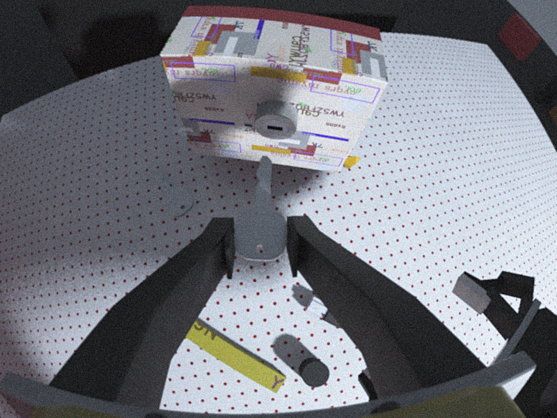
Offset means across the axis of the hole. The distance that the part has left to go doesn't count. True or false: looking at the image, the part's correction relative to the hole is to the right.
True
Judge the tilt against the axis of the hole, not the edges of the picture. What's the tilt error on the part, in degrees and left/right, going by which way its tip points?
5° left
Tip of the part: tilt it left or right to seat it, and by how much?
Right by 5°
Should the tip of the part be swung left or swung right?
It should be swung right.
